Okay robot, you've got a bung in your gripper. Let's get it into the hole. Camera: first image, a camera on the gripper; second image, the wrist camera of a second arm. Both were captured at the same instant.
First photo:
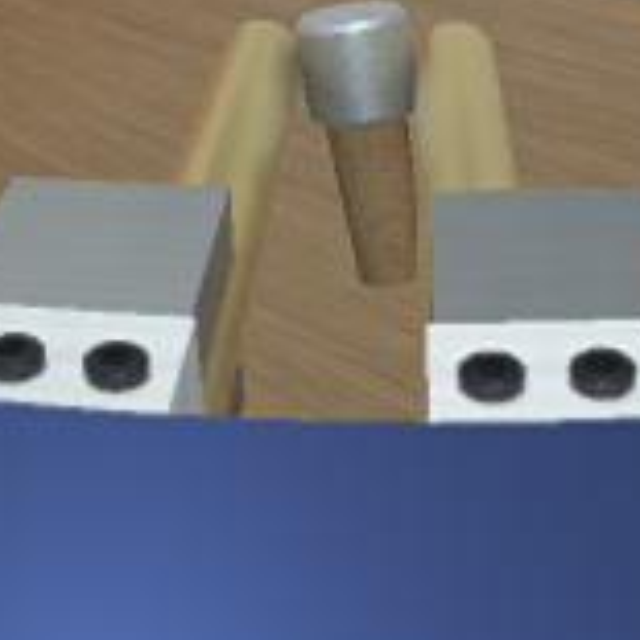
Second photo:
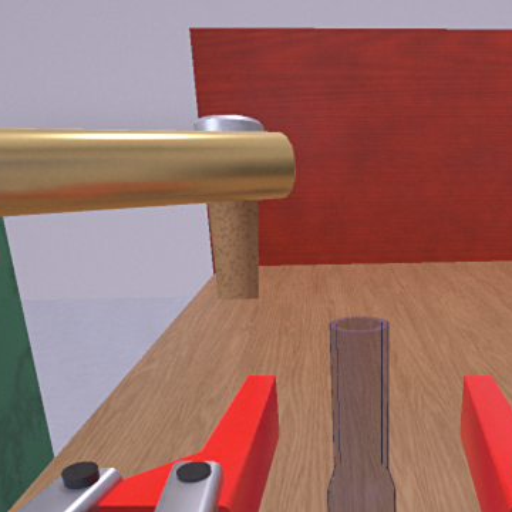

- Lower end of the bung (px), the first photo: (391, 273)
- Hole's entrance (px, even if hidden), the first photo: (490, 237)
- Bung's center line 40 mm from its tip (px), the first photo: (351, 26)
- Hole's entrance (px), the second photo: (359, 323)
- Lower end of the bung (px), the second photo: (238, 298)
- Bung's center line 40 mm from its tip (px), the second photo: (228, 131)
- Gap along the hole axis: 8.1 mm
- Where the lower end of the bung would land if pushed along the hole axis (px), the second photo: (241, 329)
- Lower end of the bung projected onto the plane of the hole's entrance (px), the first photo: (391, 316)
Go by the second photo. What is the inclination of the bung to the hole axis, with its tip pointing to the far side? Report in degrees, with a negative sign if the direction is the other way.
-11
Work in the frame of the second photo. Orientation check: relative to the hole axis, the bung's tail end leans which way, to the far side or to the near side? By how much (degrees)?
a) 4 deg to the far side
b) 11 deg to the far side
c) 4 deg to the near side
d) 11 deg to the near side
b
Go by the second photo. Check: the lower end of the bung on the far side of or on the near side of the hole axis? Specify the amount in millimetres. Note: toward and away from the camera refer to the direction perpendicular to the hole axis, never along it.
Near side, 1.2 mm
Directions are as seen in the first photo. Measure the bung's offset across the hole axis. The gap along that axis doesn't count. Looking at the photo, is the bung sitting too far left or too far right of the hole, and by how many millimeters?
Too far left, 16.1 mm
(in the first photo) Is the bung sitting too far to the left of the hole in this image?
Yes
